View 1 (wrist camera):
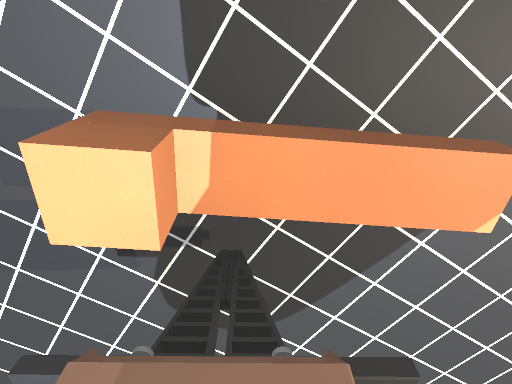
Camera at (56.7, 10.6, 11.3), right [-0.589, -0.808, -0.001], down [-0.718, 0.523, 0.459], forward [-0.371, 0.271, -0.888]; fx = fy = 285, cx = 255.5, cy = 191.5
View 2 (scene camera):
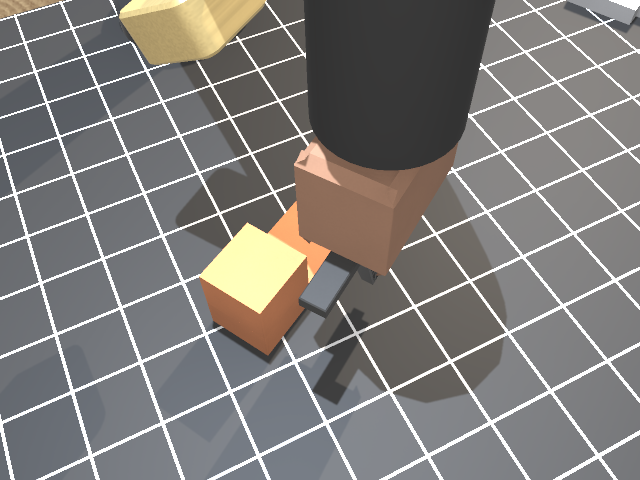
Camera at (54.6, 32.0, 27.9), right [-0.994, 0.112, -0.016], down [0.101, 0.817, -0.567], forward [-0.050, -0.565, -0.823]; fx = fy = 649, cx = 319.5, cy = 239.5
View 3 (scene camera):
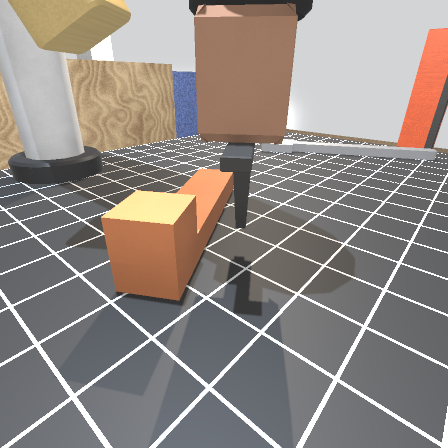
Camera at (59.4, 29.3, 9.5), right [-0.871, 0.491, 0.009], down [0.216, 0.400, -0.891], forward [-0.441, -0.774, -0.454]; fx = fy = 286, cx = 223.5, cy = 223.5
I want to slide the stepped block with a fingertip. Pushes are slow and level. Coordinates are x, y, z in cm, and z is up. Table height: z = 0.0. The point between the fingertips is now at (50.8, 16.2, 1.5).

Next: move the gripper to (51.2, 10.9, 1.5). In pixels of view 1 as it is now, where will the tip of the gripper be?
(335, 183)

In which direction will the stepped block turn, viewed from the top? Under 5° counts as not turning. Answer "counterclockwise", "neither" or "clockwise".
counterclockwise

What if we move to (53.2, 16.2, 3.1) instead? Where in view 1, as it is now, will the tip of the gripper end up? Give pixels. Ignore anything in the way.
(185, 239)

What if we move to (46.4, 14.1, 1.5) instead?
(325, 292)
